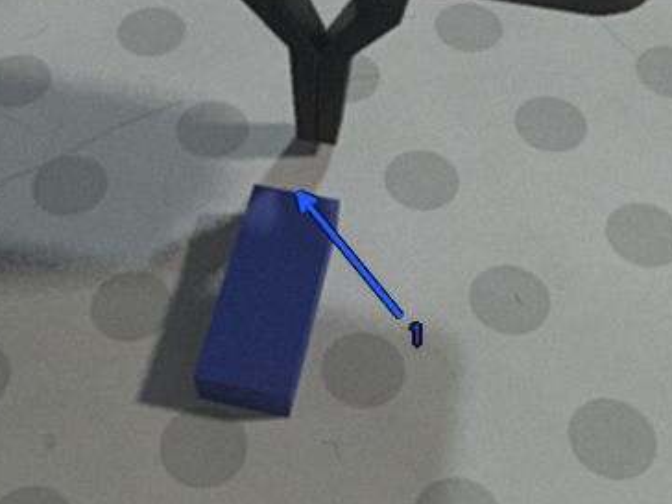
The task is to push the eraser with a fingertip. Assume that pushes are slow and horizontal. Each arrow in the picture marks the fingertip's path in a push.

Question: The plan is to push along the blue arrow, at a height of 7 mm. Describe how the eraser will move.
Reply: It slides, and turns counterclockwise by about 25° (seen from above).
